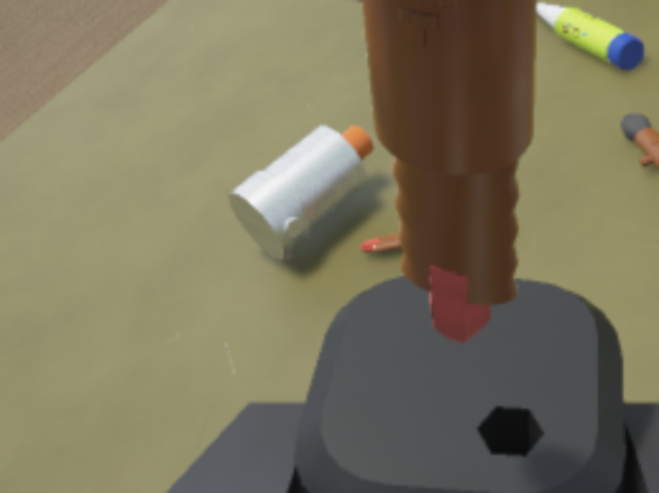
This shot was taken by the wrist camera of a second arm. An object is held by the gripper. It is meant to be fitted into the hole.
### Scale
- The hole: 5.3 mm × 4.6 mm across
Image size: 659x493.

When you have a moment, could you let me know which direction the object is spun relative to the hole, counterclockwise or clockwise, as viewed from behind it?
Clockwise
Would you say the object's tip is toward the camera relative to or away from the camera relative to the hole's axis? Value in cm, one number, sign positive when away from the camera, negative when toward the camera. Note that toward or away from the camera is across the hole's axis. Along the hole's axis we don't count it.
0.1
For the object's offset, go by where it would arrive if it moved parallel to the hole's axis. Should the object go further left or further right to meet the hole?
right
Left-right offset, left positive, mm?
4 mm
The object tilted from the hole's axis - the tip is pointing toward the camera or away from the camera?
Away
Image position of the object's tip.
(460, 329)
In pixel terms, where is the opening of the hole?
(510, 430)
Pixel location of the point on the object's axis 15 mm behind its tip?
(455, 187)
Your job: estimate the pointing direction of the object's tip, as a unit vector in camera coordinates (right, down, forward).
[0.02, 0.79, 0.62]
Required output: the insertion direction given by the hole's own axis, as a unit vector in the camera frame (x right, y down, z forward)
[0.02, 0.87, 0.49]
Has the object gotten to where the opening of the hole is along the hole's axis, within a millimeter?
No
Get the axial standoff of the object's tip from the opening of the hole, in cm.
1.0 cm
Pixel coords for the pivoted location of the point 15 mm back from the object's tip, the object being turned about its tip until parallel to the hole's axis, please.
(455, 164)
